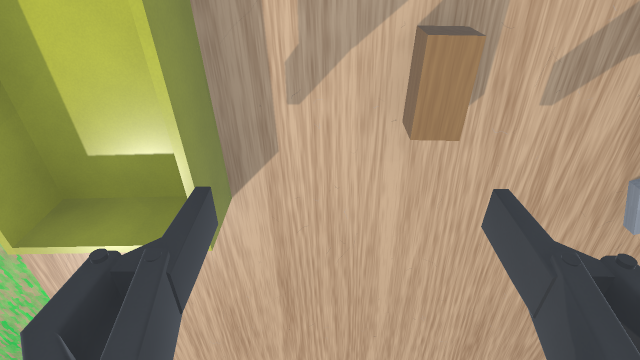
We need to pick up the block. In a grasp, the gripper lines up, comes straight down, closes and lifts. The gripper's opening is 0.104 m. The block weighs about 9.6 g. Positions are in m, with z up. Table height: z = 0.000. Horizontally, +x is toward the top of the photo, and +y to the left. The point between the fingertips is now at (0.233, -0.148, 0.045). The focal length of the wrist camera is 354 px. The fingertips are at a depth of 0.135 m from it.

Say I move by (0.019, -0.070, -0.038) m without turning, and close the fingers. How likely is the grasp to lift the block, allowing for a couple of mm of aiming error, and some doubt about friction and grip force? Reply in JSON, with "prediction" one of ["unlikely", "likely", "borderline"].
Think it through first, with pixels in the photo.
Open fingertips: (388, 121) and (625, 123)
Their height above the table: 0.007 m
Way in: clear.
The fingers overlap it by 0.012 m from their tips.
They meet a corner or a slope.
That's too steep for friction to hold.
Answer: {"prediction": "unlikely"}
